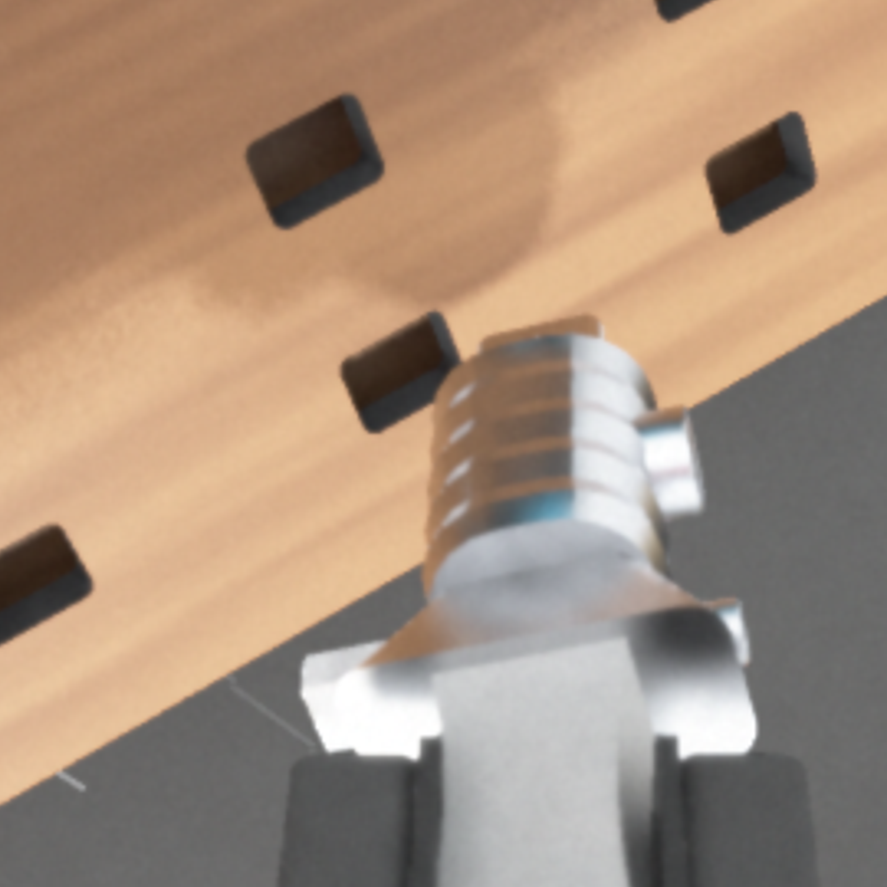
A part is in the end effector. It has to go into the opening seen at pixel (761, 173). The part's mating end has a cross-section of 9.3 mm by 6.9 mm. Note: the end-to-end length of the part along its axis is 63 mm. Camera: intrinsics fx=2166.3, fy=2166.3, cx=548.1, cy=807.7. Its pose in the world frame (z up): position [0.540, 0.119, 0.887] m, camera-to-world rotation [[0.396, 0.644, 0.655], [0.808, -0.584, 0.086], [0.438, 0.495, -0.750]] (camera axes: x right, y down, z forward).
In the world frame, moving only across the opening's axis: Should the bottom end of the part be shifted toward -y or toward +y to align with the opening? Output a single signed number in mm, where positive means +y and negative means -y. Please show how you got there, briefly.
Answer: Move toward the bottom of the picture ≈ -21.0 mm, along [0.47, -0.88, 0.00]
Move further from the camera ≈ 19.4 mm, along [0.88, 0.47, 0.00]
y: -21.0 × -0.88 + 19.4 × 0.47 = 27.6 mm
Answer: 27.6
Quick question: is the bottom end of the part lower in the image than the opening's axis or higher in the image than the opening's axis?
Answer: lower
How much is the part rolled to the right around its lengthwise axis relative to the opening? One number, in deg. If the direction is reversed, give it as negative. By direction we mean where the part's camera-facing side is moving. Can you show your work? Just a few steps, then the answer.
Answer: Across its leading end, its midline runs from (490, 373) to (605, 348)
Matched to the opening, that would run from (491, 376) to (605, 346)
So it's rolled about 3° to the right
Answer: 3
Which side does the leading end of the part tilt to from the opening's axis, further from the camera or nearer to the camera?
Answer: further
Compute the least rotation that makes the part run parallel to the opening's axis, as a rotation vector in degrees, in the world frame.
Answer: [-28, 0, 0]
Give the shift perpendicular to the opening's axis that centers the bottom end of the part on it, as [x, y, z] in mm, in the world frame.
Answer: [7.2, 27.6, 0.0]
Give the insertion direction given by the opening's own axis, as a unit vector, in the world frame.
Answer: [0.00, 0.00, -1.00]
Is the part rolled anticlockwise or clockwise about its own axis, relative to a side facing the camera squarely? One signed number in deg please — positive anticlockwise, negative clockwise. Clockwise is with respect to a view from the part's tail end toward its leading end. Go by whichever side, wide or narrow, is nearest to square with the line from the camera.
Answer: 14
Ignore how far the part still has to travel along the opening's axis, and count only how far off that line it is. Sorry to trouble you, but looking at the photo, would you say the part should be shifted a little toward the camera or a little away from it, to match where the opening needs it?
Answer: away
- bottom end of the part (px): (548, 361)
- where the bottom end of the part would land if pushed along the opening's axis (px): (457, 290)
